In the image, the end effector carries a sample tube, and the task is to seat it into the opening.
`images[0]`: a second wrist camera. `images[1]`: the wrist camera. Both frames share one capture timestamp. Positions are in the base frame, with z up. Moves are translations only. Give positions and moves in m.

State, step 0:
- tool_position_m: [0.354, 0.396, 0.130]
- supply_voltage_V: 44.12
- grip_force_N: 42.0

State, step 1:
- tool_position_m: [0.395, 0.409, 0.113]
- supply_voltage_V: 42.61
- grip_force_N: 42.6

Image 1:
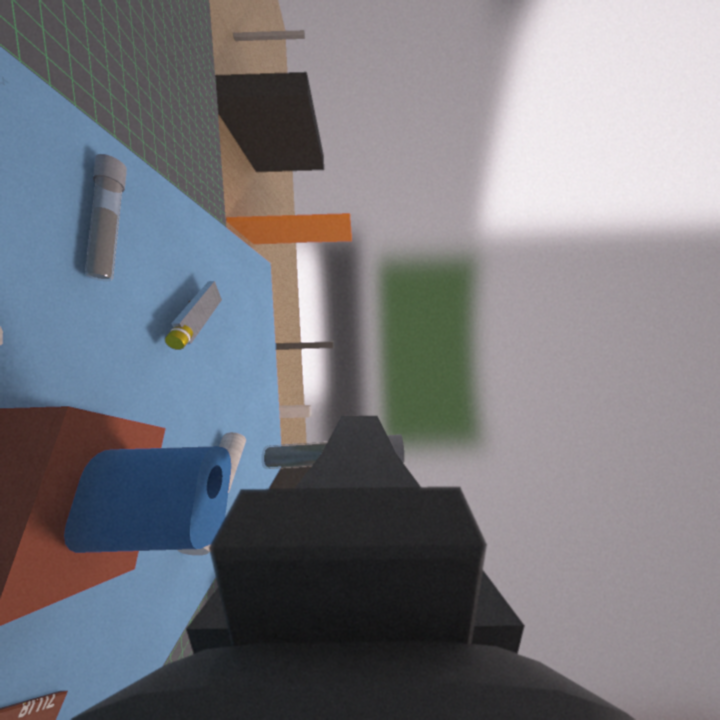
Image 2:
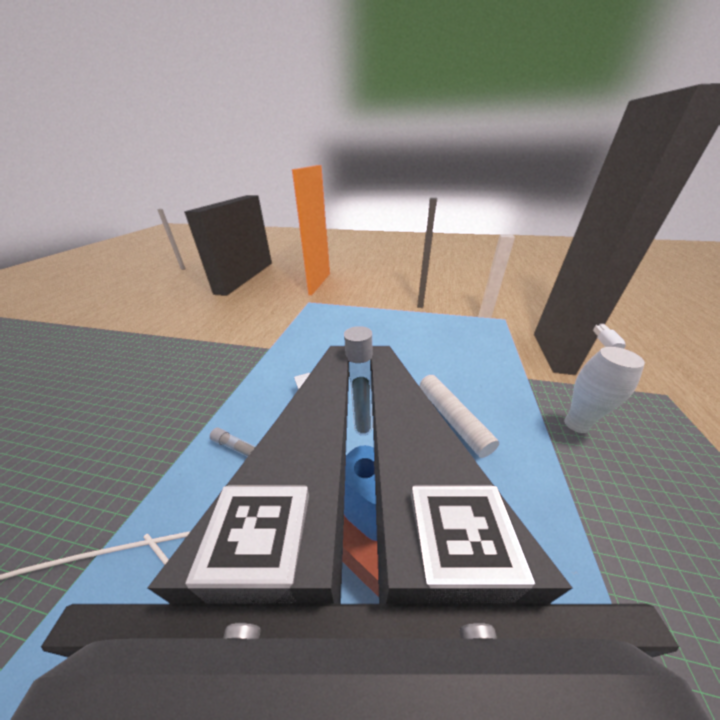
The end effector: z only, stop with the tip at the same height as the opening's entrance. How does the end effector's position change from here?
[0.000, 0.000, -0.014]
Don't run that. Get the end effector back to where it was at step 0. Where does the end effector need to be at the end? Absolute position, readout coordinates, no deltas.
[0.354, 0.396, 0.130]
